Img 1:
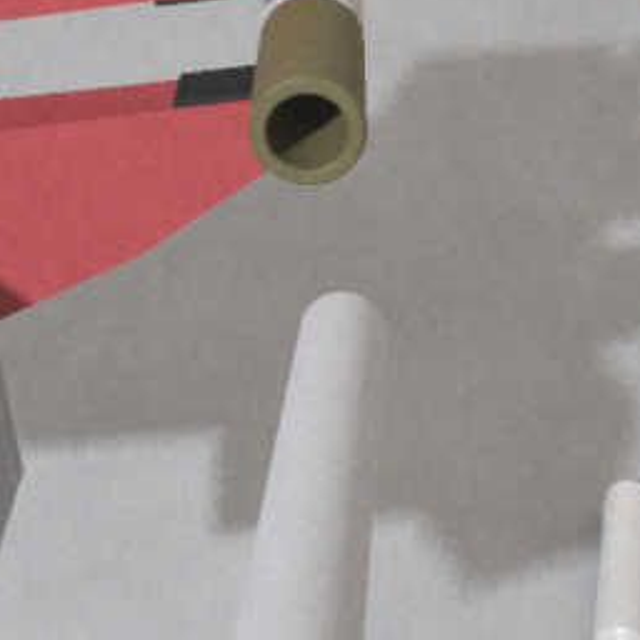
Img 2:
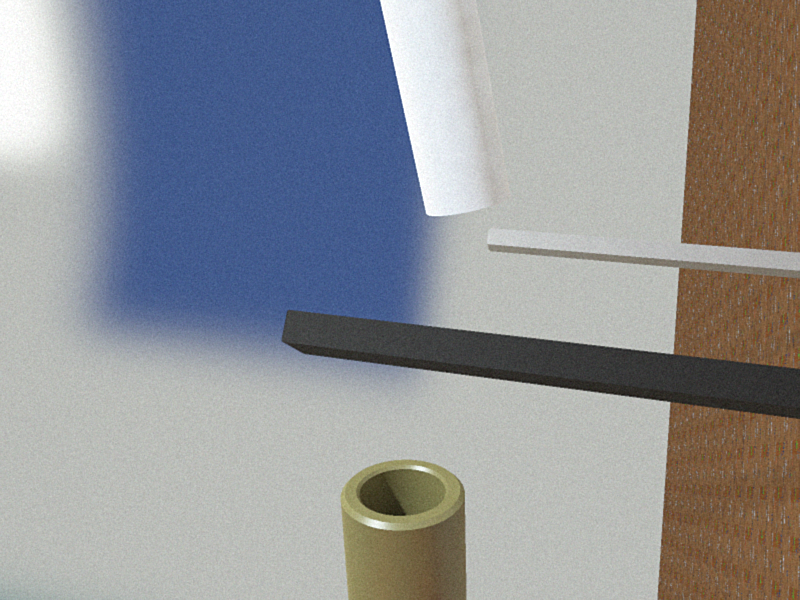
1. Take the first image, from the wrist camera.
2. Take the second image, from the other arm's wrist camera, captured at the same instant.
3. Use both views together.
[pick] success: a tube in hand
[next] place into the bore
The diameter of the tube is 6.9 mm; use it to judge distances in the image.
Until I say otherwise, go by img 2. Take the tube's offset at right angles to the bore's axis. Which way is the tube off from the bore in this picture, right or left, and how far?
Right, 6.3 mm

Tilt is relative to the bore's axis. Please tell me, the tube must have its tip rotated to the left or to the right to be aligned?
To the left.

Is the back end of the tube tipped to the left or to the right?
left

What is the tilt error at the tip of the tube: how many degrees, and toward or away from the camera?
2° away from the camera

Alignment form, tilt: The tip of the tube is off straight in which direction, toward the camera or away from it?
The tip is off straight by 2° away from the camera.

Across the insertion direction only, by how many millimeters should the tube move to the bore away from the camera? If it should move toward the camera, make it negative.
-2.4 mm

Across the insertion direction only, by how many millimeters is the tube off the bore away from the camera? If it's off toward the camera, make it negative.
+2.4 mm
